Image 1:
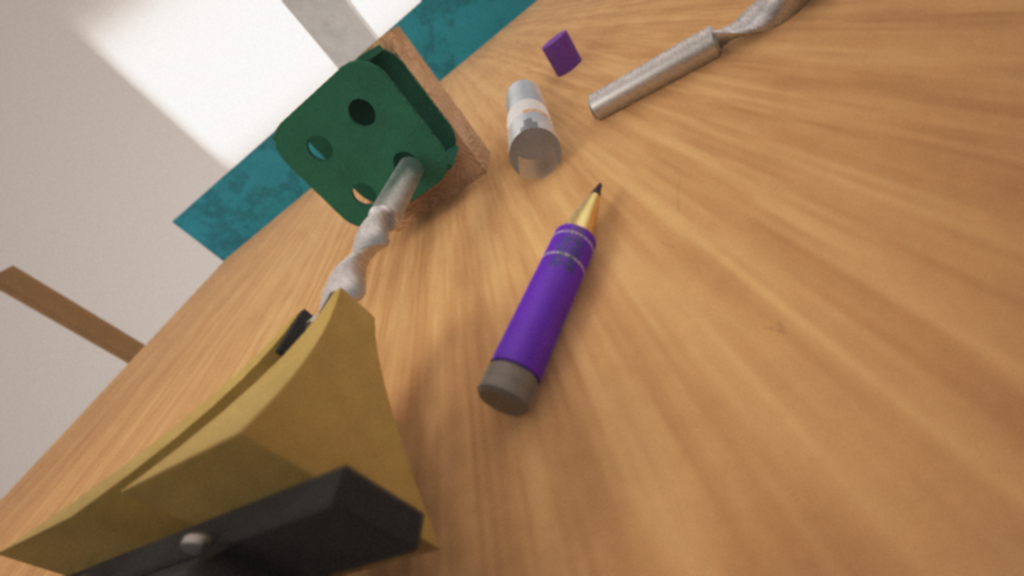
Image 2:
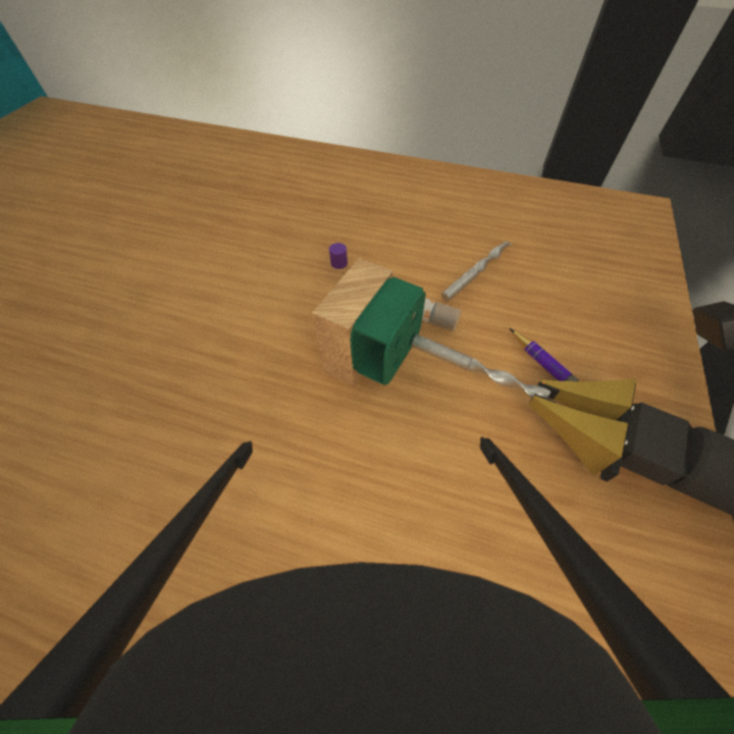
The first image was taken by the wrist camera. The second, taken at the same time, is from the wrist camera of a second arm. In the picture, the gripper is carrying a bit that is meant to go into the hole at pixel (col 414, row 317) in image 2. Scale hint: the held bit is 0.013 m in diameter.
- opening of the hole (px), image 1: (361, 113)
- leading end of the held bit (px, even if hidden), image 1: (411, 167)
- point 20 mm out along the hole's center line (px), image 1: (348, 125)
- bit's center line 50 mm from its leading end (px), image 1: (386, 213)
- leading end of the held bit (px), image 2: (413, 340)
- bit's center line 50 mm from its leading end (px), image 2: (463, 361)
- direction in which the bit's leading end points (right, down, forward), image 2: [-0.88, -0.40, 0.26]
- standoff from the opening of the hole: 1.3 mm
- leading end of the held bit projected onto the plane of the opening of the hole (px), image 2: (412, 339)
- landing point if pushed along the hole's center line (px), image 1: (411, 166)

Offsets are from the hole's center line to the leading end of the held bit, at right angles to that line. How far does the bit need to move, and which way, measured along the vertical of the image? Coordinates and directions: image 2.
19.5 mm toward the top

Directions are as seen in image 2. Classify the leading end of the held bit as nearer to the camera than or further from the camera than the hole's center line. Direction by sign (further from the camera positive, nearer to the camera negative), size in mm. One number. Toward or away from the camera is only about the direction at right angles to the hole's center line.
27.8

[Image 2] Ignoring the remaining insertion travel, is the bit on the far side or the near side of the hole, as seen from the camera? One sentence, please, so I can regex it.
It is on the far side.

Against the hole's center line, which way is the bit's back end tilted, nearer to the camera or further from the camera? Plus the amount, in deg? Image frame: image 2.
0 deg
